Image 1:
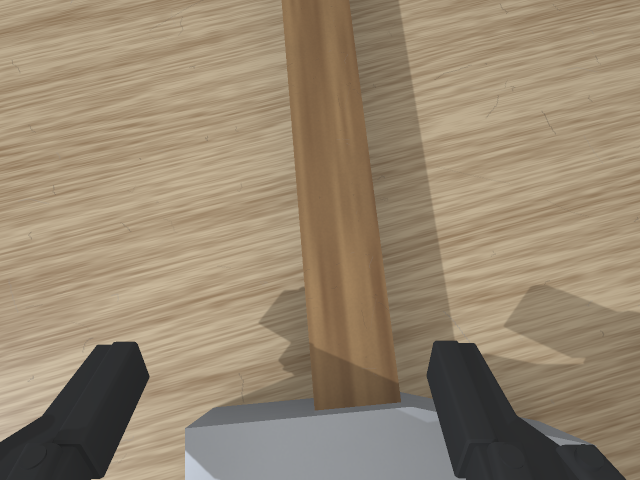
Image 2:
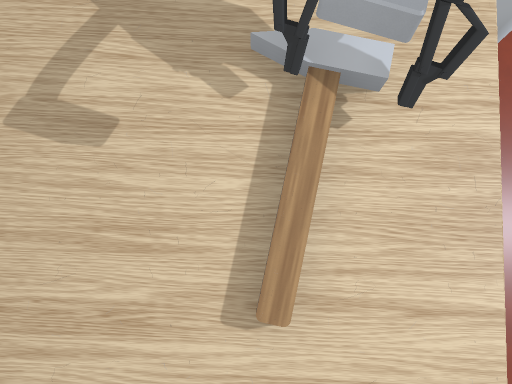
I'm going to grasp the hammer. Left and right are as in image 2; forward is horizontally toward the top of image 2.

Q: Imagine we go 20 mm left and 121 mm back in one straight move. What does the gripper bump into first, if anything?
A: Nothing
